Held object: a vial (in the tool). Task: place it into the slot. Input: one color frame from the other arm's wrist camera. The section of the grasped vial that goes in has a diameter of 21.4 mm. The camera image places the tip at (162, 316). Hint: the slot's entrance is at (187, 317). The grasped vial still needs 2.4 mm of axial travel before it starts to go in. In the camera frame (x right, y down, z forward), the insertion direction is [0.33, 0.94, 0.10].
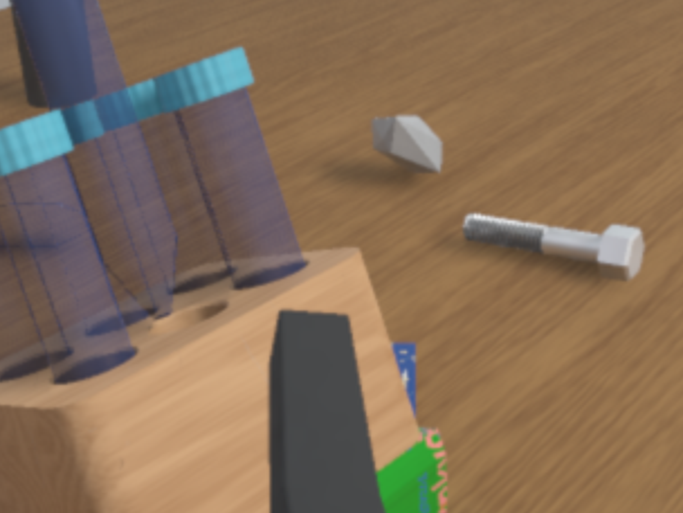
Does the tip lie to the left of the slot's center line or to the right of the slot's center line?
Left
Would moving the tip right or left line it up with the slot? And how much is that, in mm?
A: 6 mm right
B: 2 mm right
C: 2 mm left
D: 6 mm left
A
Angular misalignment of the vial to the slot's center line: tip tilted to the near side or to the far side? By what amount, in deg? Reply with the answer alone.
0.4° to the near side
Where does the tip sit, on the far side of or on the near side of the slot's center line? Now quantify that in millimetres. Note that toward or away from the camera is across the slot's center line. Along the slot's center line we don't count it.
Hard to tell from this view: somewhere between 5 mm to the near side and 8 mm to the far side. A closer look or another angle would help.
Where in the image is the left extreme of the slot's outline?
(147, 330)
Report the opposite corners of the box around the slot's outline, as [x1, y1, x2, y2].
[147, 301, 226, 333]
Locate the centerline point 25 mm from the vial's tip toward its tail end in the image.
(132, 229)
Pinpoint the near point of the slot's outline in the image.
(190, 325)
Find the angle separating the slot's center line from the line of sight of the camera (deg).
78.1
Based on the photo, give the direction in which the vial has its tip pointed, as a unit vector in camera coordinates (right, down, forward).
[0.32, 0.94, 0.09]
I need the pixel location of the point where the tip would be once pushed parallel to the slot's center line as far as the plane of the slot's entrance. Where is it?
(165, 324)
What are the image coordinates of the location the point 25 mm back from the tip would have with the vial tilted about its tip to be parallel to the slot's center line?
(132, 230)
